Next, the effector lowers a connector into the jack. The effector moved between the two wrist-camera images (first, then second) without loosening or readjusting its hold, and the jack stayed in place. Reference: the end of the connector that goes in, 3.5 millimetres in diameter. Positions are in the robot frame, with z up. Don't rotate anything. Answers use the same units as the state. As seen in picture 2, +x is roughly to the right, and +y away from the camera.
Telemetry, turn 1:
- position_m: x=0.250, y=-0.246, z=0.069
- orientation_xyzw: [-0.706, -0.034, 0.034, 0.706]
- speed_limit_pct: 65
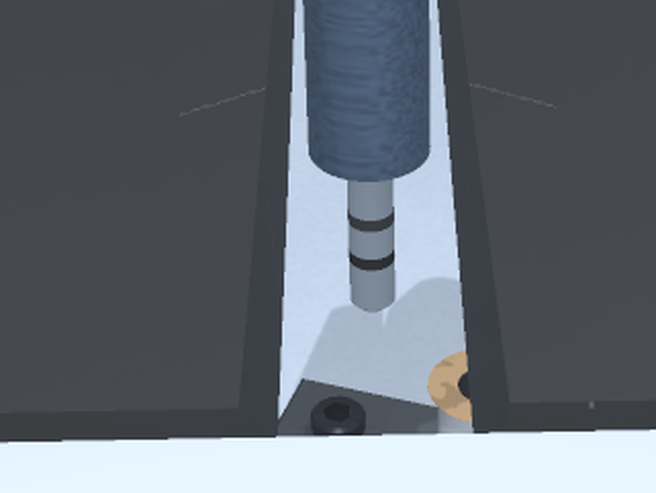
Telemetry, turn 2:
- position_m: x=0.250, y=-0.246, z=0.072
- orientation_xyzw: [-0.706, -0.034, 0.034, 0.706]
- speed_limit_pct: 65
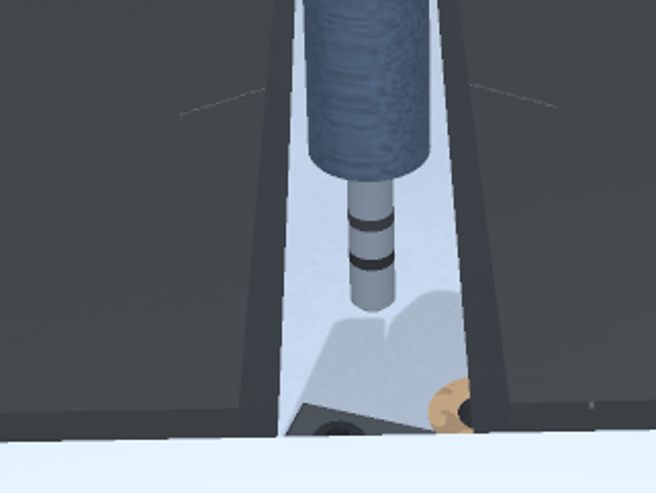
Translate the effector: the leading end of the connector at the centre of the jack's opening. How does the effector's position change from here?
x=0.009, y=-0.002, z=-0.009
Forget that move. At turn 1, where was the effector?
x=0.250, y=-0.246, z=0.069
